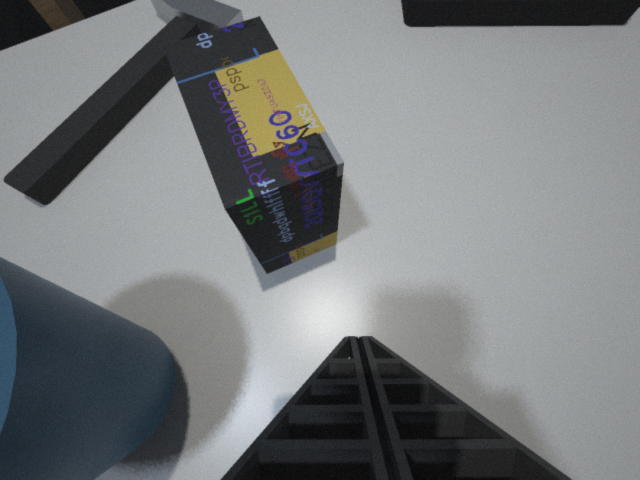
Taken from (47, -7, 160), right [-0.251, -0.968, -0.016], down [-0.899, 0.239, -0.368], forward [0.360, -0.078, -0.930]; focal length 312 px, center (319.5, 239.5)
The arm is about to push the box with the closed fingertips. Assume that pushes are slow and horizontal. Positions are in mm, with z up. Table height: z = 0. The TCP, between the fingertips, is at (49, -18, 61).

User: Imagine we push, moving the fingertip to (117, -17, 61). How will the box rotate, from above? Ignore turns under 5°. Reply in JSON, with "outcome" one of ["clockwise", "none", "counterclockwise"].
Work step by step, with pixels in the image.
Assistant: The push goes from (358, 345) to (303, 165).
In the image, it goes mostly up.
The center of mass is at (263, 161). Projected to the push's height, it's at (253, 126).
The push's line passes right of the center of mass.
Pushing up, right of the center of mass, turns it counterclockwise.
Answer: {"outcome": "counterclockwise"}

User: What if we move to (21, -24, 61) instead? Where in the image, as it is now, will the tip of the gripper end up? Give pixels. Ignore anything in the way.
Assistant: (410, 447)

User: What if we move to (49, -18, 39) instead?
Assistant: (352, 348)
